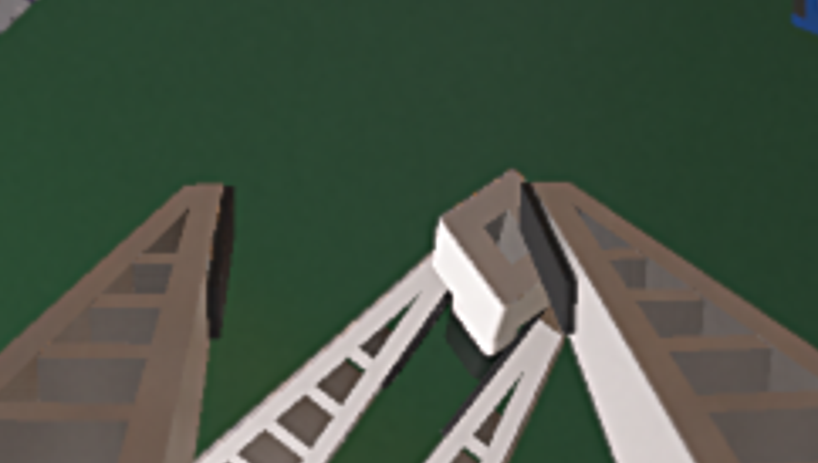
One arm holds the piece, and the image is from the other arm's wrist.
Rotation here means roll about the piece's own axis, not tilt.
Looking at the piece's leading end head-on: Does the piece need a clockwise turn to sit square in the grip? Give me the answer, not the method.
no
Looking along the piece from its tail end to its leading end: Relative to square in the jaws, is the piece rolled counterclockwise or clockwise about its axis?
counterclockwise
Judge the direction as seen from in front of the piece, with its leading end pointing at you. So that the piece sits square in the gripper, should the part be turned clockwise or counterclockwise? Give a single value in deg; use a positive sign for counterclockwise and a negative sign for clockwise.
18
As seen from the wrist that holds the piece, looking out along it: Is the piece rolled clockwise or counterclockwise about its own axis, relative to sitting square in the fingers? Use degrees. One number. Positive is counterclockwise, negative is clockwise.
18
